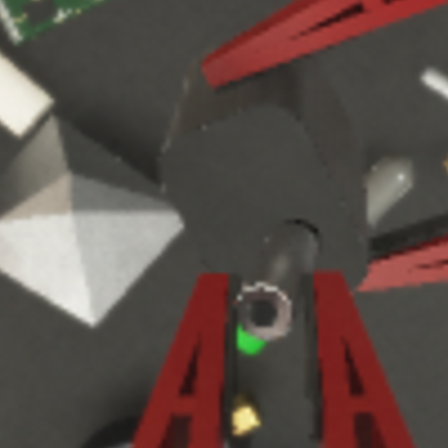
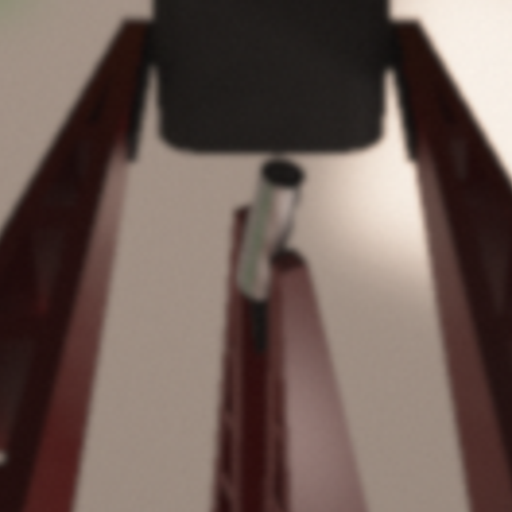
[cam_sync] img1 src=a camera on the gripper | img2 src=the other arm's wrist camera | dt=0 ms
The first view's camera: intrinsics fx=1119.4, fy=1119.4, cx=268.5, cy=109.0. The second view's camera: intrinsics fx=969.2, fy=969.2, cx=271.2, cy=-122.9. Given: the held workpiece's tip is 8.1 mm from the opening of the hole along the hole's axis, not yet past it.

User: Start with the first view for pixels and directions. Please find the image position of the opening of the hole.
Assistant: (295, 243)
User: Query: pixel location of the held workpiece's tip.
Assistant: (292, 246)
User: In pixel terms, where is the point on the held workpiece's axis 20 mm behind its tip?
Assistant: (263, 311)
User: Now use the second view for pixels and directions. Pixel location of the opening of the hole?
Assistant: (308, 118)
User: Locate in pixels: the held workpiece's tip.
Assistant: (282, 173)
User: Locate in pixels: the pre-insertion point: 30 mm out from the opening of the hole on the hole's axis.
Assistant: (306, 288)
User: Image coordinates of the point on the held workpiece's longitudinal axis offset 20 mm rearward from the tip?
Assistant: (259, 277)
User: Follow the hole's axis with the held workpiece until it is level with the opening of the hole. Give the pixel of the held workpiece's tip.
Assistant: (282, 124)
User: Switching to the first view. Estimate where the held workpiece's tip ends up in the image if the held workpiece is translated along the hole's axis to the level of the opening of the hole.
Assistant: (294, 217)
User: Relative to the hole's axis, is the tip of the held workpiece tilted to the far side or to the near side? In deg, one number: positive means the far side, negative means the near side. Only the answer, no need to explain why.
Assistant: +7.1
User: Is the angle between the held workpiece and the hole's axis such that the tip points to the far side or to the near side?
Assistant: far side
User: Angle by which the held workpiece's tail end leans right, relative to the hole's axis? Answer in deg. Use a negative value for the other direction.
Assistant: -8.0
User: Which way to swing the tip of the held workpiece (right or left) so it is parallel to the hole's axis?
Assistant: left
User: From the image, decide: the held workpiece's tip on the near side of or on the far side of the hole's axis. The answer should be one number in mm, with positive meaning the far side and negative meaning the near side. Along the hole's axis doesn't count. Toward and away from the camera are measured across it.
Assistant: -4.0
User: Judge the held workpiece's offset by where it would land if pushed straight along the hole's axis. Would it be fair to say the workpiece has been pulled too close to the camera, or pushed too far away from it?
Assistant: pulled
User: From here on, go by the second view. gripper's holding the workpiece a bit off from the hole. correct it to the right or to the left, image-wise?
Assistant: to the right
